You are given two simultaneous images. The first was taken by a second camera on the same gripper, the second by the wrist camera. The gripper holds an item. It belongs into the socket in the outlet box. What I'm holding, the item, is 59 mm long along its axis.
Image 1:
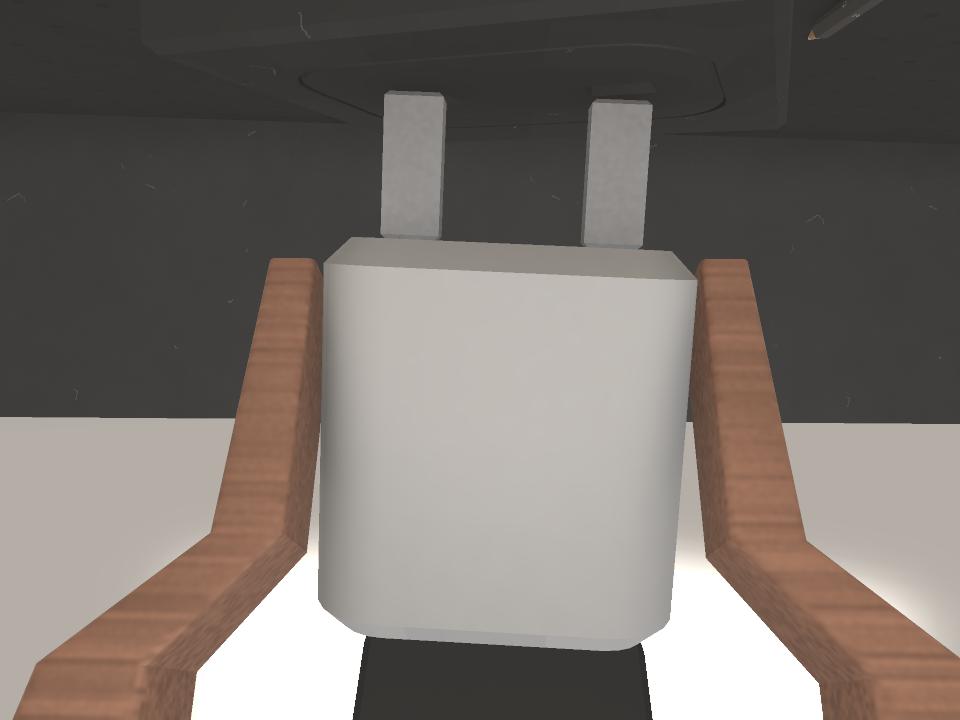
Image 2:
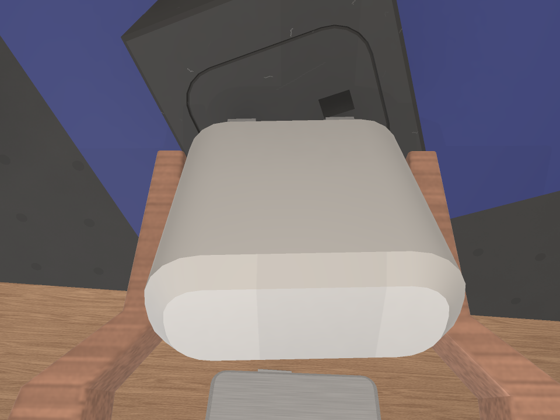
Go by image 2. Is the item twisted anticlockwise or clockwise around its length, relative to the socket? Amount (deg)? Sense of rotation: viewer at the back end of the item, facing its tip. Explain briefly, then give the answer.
Across its tip, its midline runs from (228, 126) to (352, 123)
Matched to the socket, that would run from (233, 144) to (350, 105)
So it's rolled about 19° clockwise
So: Clockwise, 19°
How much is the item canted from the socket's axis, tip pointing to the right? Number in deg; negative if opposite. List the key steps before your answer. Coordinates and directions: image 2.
Tip at (290, 125)
50 mm back along its center line: (302, 274)
If it were straight, that would be at (293, 280)
The difference has a component of 8.9 px to the right
At about 7.13 px/mm, that's 8.9 / 7.13 = 1.2 mm
Its back end leans asin(1.2 / 50) = 1° that way, so its tip points to the left
So: -1
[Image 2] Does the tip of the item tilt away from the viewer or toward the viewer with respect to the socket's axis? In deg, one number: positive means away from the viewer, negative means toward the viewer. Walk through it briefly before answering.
Tip at (290, 125)
50 mm back along its center line: (302, 274)
If it were straight, that would be at (293, 280)
The difference has a component of 6.1 px toward the viewer
At about 5.15 px/mm, that's 6.1 / 5.15 = 1.2 mm
Its back end leans asin(1.2 / 50) = 1° that way, so its tip points away from the viewer
So: 1
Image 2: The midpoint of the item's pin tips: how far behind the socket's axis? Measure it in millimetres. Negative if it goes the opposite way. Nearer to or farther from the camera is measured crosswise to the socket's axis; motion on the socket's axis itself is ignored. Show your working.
Image 2: tip at (290, 125), socket at (289, 119)
Image 1: tip at (517, 98), socket at (519, 95)
Let g be the gap along the axis, d the offset away from image 2's camera, and s the offset to the right in image 2
s ≈ 0.2 mm
In image 2 it looks 1.3 mm out along the axis: 0.42 g + 0.91 d = 1.3
In image 1 it looks 0.3 mm out along the axis: 0.98 g - 0.21 d = 0.3
Solving: g = 0.6 mm, d = 1.2 mm
So: 1.2
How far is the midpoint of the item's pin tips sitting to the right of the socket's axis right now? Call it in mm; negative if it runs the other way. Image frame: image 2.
0.2
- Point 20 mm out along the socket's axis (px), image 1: (514, 279)
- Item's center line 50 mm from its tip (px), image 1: (496, 542)
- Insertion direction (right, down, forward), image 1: [0.02, -0.99, -0.11]
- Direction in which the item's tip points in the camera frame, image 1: [0.04, -0.99, -0.14]
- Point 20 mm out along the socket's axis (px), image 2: (290, 163)
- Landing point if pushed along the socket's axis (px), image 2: (290, 124)
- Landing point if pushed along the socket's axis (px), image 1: (518, 93)
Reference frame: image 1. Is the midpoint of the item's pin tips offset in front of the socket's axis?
Yes
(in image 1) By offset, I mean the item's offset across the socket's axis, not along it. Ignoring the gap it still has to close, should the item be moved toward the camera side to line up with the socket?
No
